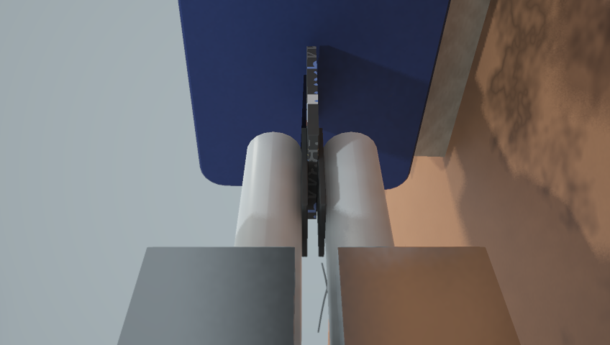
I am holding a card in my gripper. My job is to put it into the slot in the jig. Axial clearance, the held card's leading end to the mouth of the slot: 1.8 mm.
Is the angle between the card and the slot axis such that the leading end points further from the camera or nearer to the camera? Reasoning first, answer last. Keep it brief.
Leading end at [310, 89]
30 mm back along its center line: [312, 173]
If it were straight, that would be at [312, 168]
The difference has a component of 6.0 px further from the camera
At about 3.72 px/mm, that's 6.0 / 3.72 = 1.6 mm
Its tail end leans asin(1.6 / 30) = 3° that way, so its leading end points nearer to the camera
=> Nearer

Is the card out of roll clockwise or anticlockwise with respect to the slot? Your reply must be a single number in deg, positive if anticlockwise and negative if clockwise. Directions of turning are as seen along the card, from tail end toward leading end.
2

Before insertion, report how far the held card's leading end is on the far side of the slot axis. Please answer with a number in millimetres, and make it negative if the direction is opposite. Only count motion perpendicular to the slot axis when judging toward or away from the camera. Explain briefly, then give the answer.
Leading end at [310, 89], slot at [306, 116]
Gap along the axis ≈ 1.8 mm
Pushed straight in, it lands at [310, 85]
Its miss has a component of 30.6 px nearer to the camera
Scale that way ≈ 3.3 px/mm
Offset = 30.6 / 3.3 = 9.3 mm
=> -9.3

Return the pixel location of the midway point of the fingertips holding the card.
[311, 154]

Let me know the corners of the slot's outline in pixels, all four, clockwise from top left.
[303, 74], [314, 75], [309, 152], [300, 152]

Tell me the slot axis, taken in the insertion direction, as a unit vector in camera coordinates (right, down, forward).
[0.00, -0.66, 0.75]

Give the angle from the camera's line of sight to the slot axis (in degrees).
35

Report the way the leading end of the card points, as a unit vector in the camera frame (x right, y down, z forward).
[0.00, -0.70, 0.72]
